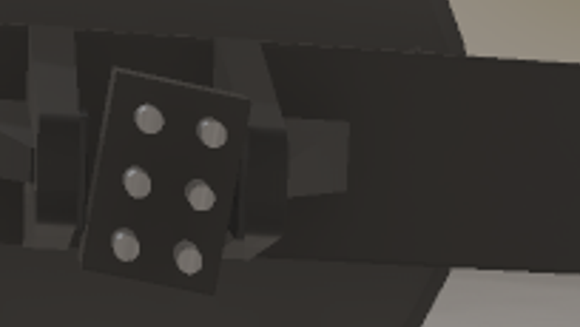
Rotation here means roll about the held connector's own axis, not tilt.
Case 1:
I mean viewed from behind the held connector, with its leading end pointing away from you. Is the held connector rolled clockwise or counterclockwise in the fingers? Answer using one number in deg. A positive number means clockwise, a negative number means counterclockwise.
-9
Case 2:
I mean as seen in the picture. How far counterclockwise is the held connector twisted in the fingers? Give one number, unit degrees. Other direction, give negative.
-9
